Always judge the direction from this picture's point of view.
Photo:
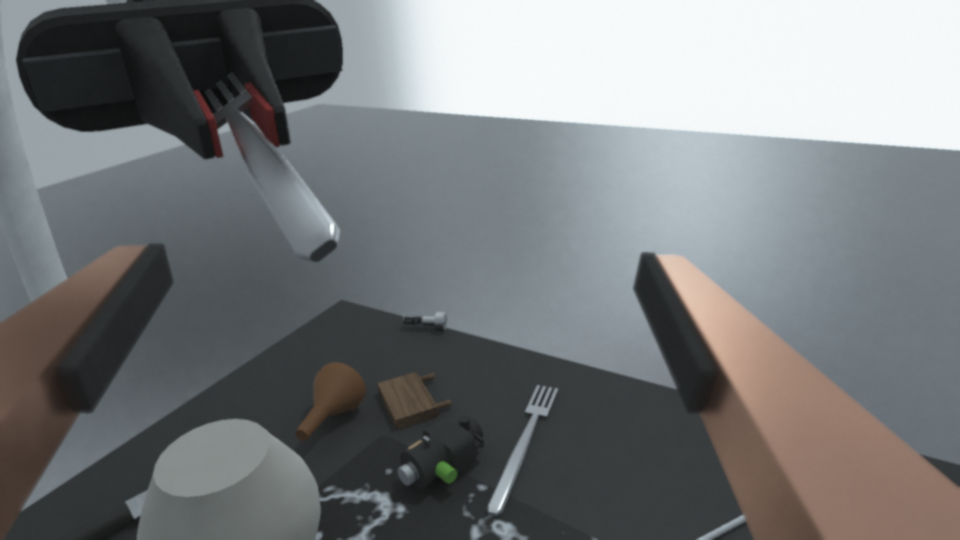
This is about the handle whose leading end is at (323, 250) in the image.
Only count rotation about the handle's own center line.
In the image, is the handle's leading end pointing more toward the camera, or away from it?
toward

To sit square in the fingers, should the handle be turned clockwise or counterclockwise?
clockwise
